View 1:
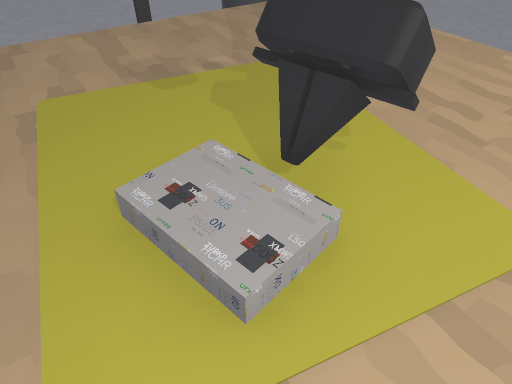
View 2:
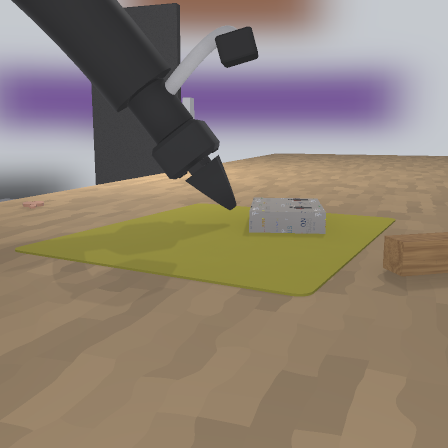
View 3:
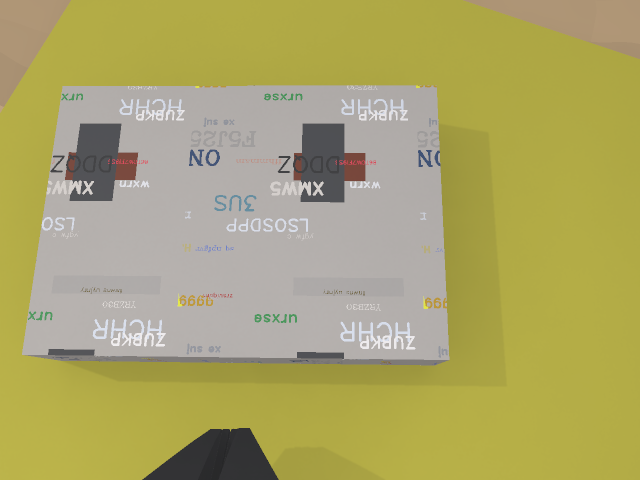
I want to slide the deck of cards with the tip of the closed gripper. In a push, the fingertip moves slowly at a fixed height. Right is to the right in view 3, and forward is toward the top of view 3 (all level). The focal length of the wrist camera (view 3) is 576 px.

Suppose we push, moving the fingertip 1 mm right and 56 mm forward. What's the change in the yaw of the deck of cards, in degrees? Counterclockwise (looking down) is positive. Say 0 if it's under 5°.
0

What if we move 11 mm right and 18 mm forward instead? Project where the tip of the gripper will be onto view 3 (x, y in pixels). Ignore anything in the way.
(284, 357)

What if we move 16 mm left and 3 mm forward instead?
(163, 426)

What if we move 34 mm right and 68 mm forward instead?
(375, 158)

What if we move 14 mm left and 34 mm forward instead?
(177, 291)
